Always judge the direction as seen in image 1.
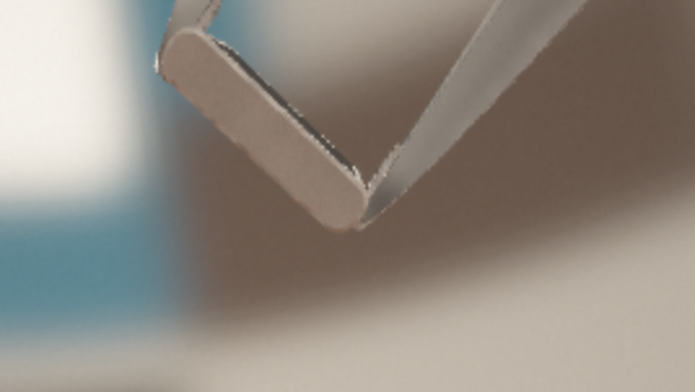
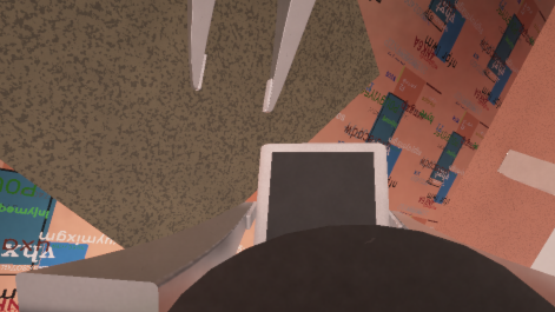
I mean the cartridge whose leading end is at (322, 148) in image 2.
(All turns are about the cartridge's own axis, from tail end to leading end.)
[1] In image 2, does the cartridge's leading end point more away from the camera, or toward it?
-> Away
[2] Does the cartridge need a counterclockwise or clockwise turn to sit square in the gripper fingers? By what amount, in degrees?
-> 5° counterclockwise
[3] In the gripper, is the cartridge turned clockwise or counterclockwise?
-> Clockwise
